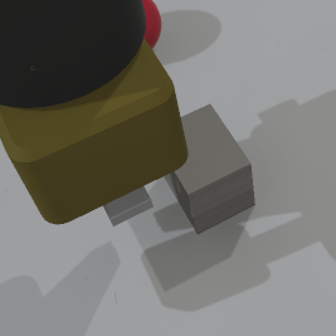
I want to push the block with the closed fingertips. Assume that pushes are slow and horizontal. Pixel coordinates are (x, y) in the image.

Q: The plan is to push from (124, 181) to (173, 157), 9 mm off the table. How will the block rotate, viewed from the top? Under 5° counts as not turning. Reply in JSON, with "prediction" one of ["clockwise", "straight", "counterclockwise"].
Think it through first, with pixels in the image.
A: In the image, it goes mostly right.
The center of mass is at (204, 168). Projected to the push's height, it's at (206, 179).
The push's line passes above the center of mass.
Pushing right, above the center of mass, turns it clockwise.
Answer: {"prediction": "clockwise"}
